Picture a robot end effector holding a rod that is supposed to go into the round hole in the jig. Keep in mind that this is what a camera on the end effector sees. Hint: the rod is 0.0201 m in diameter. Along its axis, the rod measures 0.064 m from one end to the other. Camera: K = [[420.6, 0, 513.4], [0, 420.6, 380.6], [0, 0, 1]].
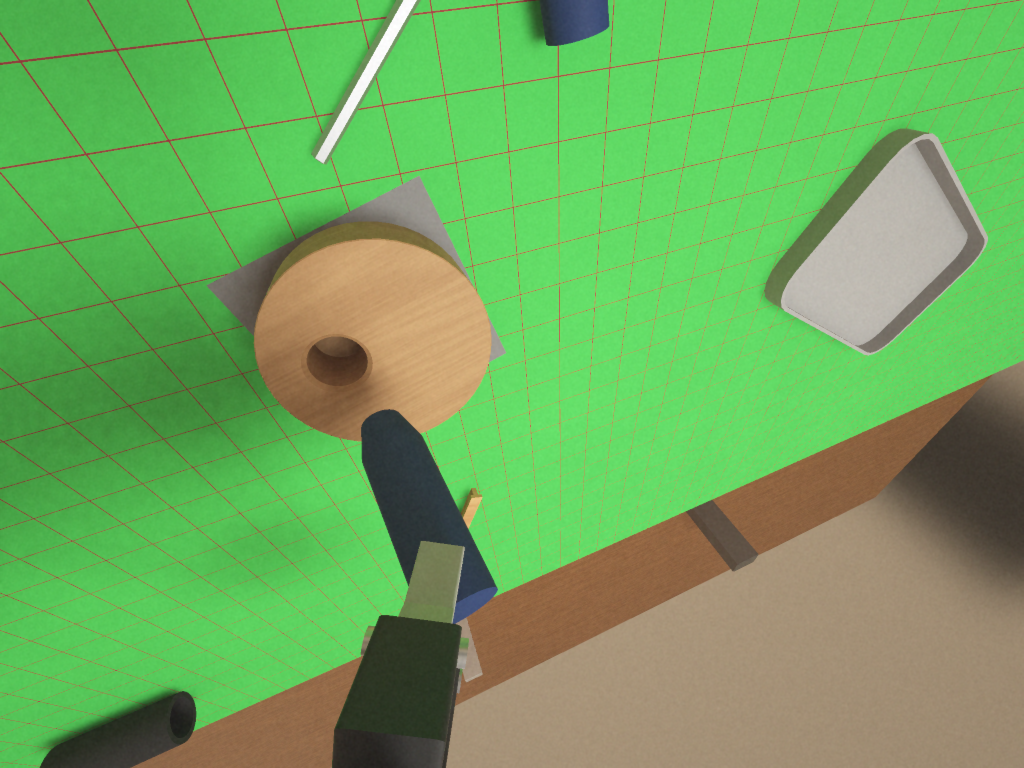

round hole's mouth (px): (337, 364)

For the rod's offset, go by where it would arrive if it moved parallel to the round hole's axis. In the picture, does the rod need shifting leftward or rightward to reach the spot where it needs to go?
It needs shifting leftward.

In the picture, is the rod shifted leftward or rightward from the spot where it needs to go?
It's shifted rightward.

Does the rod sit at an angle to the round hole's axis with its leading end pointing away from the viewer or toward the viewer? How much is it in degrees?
toward, 15 degrees

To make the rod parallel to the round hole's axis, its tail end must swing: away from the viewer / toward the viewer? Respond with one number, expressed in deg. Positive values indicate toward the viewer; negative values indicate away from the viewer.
15
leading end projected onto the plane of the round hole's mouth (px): (377, 387)

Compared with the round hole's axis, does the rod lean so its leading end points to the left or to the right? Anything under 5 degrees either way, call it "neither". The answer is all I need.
left

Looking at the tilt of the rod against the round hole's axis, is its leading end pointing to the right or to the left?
left
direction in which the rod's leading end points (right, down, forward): [-0.49, -0.68, 0.54]
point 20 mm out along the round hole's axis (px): (336, 394)
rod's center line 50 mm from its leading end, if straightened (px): (394, 545)
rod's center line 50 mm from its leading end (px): (440, 558)
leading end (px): (381, 423)

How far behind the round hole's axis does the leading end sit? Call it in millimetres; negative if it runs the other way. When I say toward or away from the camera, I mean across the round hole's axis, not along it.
10
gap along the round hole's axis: 23 mm
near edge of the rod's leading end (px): (383, 409)
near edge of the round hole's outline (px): (336, 338)
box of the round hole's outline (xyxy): [306, 338, 367, 388]
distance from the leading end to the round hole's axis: 17 mm
